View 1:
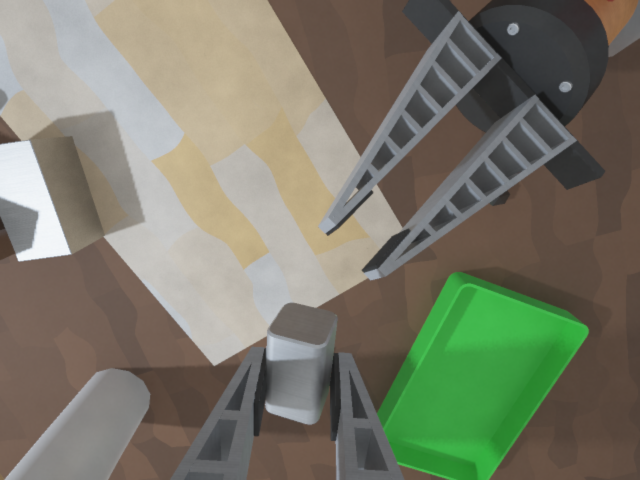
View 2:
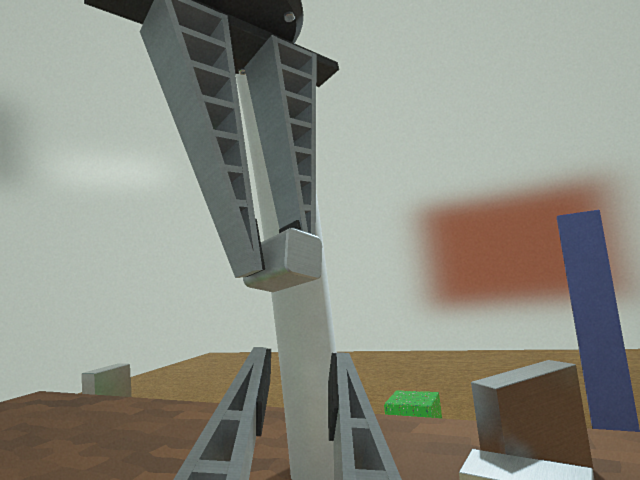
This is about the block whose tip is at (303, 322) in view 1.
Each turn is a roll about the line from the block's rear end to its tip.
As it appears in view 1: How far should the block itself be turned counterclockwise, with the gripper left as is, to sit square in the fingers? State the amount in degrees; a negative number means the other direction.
16
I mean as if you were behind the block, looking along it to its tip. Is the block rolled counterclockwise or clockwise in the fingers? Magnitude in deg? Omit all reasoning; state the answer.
Counterclockwise, 16°
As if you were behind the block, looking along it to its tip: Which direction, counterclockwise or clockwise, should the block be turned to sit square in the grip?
Clockwise
